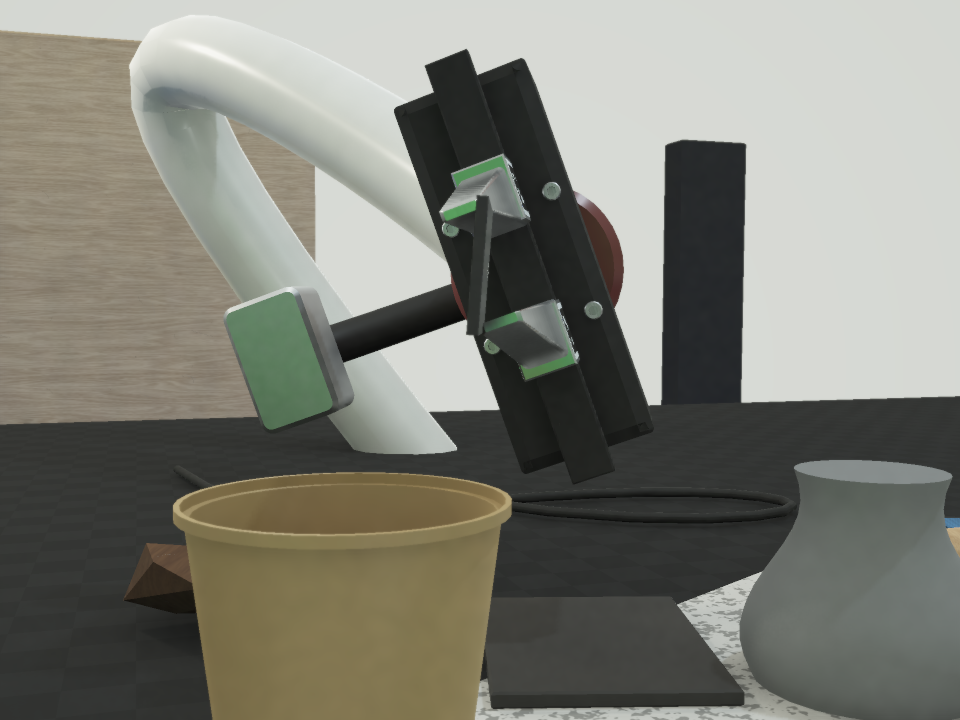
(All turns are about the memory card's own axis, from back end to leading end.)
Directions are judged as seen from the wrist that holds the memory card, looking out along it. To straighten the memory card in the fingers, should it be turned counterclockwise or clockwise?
Clockwise
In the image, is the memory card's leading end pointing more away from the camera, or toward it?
Toward
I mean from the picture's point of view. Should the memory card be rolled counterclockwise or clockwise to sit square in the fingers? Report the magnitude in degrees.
Counterclockwise, 24.0°
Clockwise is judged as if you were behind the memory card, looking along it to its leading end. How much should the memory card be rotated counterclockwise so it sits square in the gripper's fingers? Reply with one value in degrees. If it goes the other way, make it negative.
-24.0
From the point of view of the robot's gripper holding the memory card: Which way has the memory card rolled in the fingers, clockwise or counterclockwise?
Counterclockwise
